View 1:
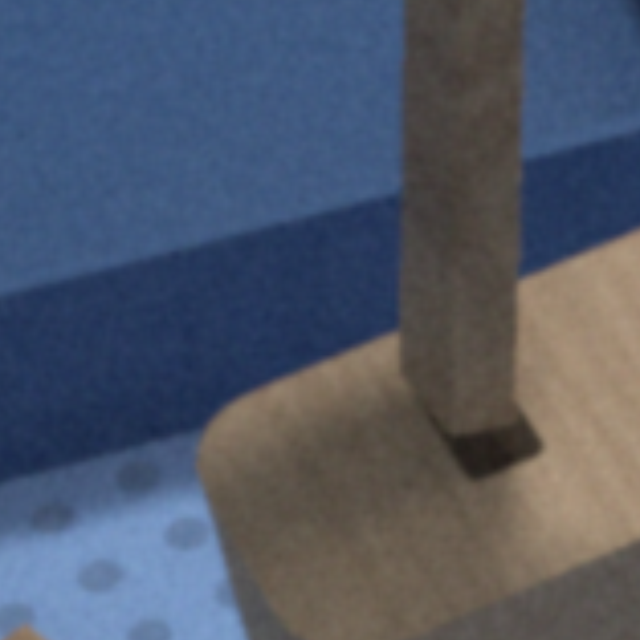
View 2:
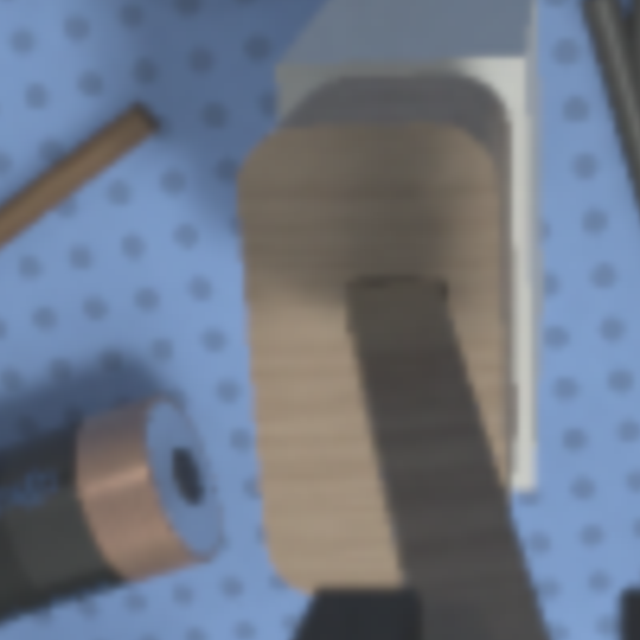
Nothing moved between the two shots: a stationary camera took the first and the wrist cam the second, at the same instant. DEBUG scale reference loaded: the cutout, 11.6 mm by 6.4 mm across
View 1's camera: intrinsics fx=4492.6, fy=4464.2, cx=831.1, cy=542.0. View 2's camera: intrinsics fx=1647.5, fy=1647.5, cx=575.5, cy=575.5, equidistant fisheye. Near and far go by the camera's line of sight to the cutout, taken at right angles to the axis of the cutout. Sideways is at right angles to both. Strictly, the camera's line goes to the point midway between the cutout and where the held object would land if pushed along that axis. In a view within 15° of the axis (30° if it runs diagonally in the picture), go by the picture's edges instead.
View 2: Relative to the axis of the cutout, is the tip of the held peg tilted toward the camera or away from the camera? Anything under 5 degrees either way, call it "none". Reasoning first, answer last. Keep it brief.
Tip at [393, 303]
50 mm back along its center line: [470, 601]
If it were straight, that would be at [329, 471]
The difference has a component of 88.9 px away from the camera
At about 10.99 px/mm, that's 88.9 / 10.99 = 8.1 mm
Its back end leans asin(8.1 / 50) = 9° that way, so its tip points toward the camera
Answer: toward
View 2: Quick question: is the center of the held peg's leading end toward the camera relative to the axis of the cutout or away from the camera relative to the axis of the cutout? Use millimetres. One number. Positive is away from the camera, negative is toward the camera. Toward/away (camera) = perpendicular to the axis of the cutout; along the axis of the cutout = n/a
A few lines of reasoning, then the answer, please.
View 2: tip at [393, 303], cutout at [396, 306]
View 1: tip at [456, 396], cutout at [478, 419]
Let g be the gap along the axis, d the offset away from view 2's camera, and s the offset to the right in view 2
s ≈ -0.4 mm
In view 2 it looks -0.3 mm out along the axis: 0.29 g + 0.96 d = -0.3
In view 1 it looks 2.0 mm out along the axis: 0.69 g - 0.1 d + 0.72 s = 2.0
Solving: g = 3.1 mm, d = -1.3 mm
Answer: -1.3
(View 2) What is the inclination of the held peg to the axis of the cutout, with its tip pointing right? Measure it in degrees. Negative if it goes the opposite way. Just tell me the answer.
-18
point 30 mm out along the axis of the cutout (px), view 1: [416, 132]
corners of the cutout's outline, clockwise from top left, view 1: [409, 386], [486, 354], [549, 451], [471, 485]
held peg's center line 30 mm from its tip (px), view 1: [463, 29]
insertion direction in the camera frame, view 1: [0.09, 0.65, 0.75]
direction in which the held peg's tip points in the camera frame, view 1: [-0.06, 0.86, 0.51]
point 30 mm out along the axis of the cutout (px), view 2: [363, 393]
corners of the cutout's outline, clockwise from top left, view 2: [342, 280], [447, 277], [449, 333], [345, 335]
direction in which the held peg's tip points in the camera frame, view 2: [-0.22, -0.64, 0.74]
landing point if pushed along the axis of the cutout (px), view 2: [396, 295]
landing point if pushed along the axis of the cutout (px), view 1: [462, 424]
